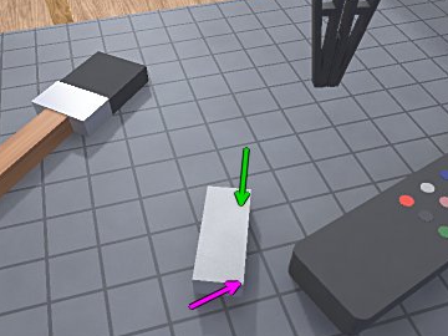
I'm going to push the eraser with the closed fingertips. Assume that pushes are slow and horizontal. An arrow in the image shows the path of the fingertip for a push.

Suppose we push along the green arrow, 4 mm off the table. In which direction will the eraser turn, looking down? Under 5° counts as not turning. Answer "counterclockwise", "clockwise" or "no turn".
no turn
